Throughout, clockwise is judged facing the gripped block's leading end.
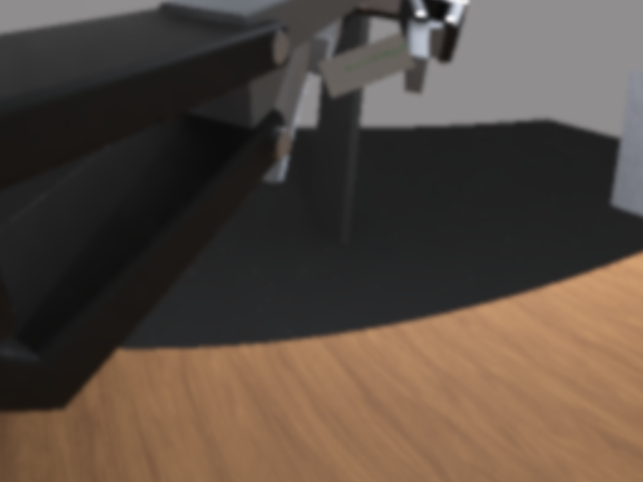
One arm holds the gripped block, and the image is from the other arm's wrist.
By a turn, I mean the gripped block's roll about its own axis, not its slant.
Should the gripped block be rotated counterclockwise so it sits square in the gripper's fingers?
No
